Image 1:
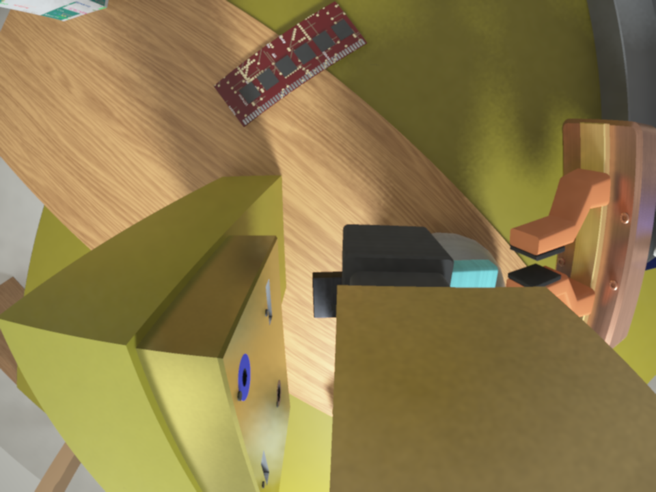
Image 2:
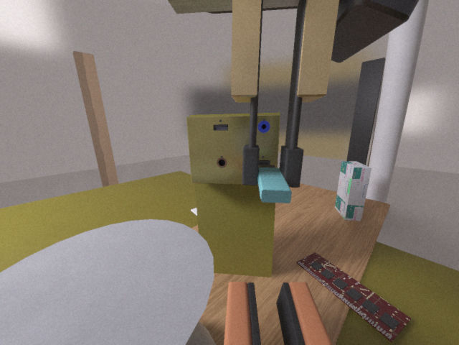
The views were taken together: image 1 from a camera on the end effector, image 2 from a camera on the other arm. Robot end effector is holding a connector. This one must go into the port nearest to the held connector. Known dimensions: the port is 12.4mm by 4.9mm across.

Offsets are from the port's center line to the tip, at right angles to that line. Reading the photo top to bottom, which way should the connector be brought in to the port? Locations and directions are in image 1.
Toward the bottom
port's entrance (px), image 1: (269, 302)

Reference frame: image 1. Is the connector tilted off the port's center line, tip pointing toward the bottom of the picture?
yes
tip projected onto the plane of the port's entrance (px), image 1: (269, 294)
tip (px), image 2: (266, 167)
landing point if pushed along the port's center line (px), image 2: (265, 163)
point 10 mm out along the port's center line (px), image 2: (263, 165)
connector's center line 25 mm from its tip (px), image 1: (404, 291)
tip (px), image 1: (312, 295)

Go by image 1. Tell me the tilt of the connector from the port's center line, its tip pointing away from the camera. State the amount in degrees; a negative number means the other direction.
-2.0
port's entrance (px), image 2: (262, 163)
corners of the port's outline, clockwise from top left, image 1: (269, 278), (272, 316), (269, 326), (265, 286)
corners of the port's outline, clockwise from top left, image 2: (255, 160), (270, 160), (270, 165), (255, 165)
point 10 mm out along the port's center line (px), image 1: (305, 303)

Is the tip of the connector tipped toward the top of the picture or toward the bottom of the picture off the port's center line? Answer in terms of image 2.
up

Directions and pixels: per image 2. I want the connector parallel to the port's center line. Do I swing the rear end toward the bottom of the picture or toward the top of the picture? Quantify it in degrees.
up, 3.0 degrees
